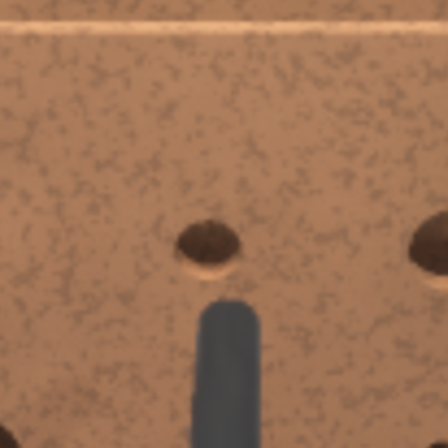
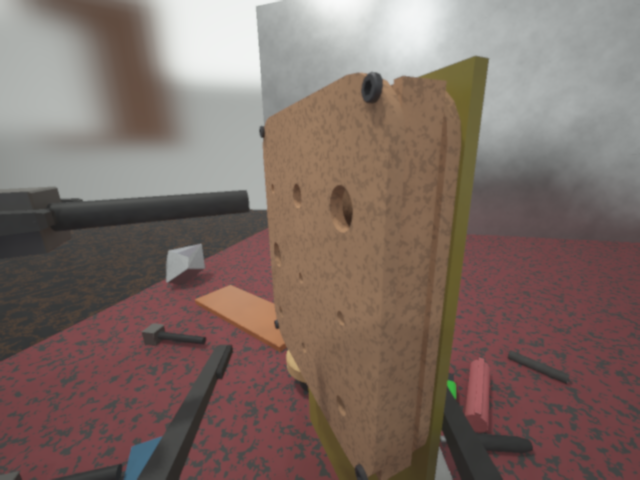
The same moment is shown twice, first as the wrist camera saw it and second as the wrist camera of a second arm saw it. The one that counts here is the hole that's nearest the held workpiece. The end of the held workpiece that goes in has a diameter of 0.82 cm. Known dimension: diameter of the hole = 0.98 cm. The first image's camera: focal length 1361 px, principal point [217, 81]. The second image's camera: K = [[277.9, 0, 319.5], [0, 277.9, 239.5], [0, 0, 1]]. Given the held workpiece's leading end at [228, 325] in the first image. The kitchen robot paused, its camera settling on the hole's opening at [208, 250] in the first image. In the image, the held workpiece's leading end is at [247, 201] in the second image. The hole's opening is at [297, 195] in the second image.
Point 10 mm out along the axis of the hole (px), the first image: [207, 285]
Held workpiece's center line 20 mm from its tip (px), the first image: [226, 417]
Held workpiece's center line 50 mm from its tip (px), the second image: [75, 215]
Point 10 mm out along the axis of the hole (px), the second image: [272, 197]
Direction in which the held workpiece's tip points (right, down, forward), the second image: [0.92, -0.14, 0.38]
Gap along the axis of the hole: 20.2 mm
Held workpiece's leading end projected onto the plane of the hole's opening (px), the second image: [299, 196]
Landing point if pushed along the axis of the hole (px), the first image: [227, 251]
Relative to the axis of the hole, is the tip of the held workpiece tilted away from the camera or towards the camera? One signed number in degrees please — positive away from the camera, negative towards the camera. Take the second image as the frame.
-1
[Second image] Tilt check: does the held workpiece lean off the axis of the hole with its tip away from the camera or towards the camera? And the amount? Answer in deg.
Towards, 1 degree
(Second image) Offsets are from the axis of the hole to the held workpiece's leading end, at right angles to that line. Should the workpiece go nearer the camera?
No
